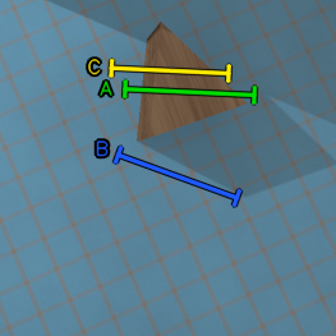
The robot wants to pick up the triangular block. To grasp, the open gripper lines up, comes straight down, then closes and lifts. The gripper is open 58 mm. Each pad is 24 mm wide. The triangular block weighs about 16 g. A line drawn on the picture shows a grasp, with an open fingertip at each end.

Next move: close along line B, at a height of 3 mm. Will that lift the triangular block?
No.
